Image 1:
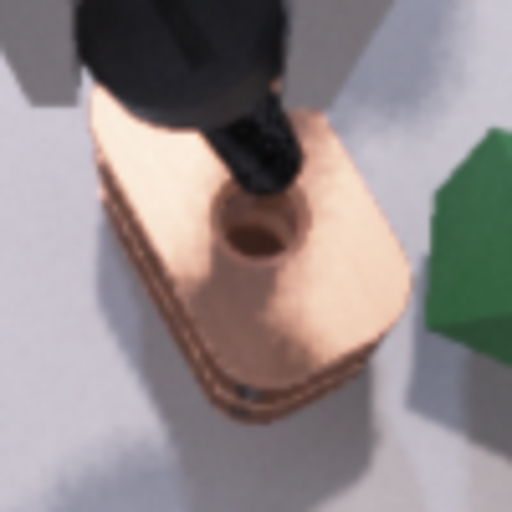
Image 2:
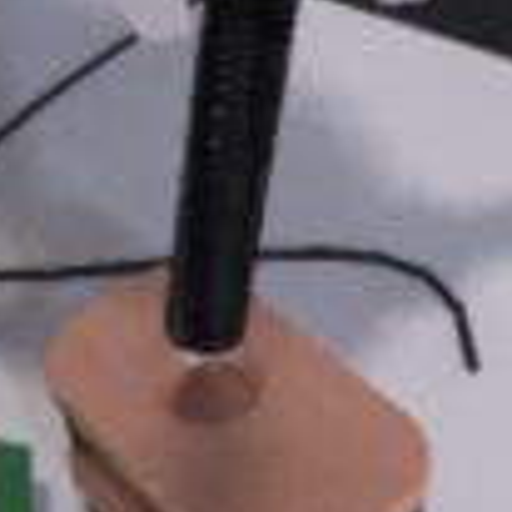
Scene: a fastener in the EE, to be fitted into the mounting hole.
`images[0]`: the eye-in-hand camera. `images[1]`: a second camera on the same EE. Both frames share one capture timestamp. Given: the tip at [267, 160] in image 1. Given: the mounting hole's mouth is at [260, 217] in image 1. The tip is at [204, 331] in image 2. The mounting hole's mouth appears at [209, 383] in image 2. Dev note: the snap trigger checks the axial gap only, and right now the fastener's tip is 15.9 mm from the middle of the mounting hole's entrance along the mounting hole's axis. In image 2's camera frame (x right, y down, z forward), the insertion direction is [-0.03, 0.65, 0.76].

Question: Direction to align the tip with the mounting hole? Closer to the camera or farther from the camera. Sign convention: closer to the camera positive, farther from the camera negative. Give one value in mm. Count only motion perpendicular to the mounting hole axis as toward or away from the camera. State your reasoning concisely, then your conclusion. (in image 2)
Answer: Image 2: tip at [204, 331], mounting hole at [209, 383]
Image 1: tip at [267, 160], mounting hole at [260, 217]
Let g be the gap along the axis, d the offset away from image 2's camera, and s the offset to the right in image 2
s ≈ 0.3 mm
In image 2 it looks 7.4 mm out along the axis: 0.66 g + 0.75 d = 7.4
In image 1 it looks 8.8 mm out along the axis: 0.3 g - 0.95 d - 0.12 s = 8.8
Solving: g = 16.0 mm, d = -4.2 mm
Answer: -4.2
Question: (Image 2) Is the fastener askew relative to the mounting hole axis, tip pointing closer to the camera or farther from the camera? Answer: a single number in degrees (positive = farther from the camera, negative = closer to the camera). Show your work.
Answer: If it were straight, the fastener would be seen about 44° from end-on
It's seen about 51° from end-on
Its top leans 51 - 44 = 7° farther from the camera, so its tip points closer to the camera
Answer: -7
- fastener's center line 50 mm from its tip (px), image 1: [204, 59]
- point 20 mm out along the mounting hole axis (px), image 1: [269, 178]
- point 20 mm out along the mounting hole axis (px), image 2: [195, 289]
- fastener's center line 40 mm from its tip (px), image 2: [239, 79]
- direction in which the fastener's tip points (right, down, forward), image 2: [-0.21, 0.74, 0.64]
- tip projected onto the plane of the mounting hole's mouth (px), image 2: [214, 404]
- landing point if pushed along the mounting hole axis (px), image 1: [260, 192]
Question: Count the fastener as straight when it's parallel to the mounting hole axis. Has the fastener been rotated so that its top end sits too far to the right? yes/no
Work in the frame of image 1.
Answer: no
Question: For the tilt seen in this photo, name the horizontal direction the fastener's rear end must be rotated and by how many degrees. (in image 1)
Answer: Right, 11°
